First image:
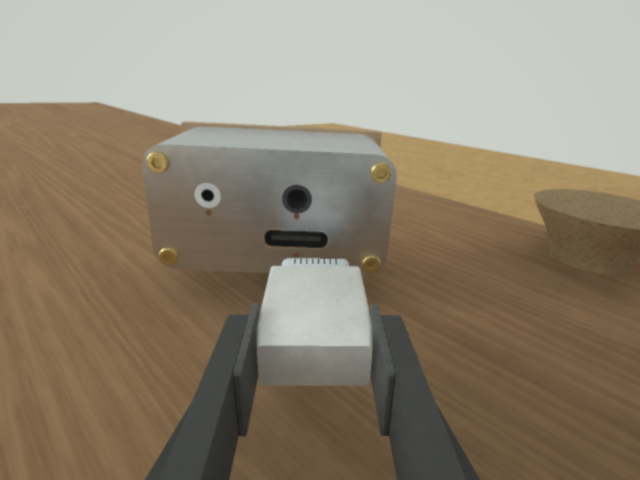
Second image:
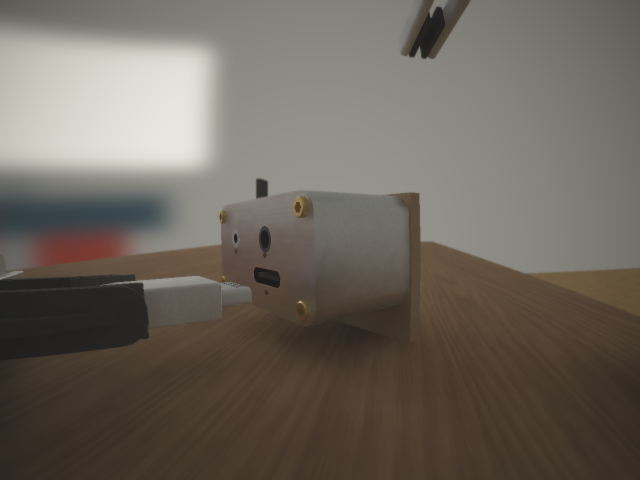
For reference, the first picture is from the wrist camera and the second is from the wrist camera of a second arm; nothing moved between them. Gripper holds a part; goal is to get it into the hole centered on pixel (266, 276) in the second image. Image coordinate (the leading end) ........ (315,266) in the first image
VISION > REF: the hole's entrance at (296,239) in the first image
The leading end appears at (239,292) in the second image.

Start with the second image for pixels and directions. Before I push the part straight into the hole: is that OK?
Not yet. Move the part 4.3 mm toward the top of the picture and 6.1 mm away from the viewer. Then guide it straight in.
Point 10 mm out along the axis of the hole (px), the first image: (294,251)
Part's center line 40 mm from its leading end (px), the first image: (314,347)
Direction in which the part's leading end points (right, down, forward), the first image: [-0.02, -0.40, 0.92]
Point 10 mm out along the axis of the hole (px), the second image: (241,279)
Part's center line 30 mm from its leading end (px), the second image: (151,301)
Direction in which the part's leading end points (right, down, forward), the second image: [0.81, -0.05, 0.59]
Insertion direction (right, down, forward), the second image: [0.81, -0.05, 0.59]
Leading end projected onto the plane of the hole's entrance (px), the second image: (275,287)
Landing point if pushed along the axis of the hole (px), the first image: (315,248)

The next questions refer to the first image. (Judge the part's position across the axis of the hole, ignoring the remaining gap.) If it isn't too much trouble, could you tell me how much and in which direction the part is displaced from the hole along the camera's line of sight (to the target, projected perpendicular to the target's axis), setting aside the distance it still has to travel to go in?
2.9 mm away from the camera

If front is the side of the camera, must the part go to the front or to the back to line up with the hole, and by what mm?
To the front, 2.9 mm.
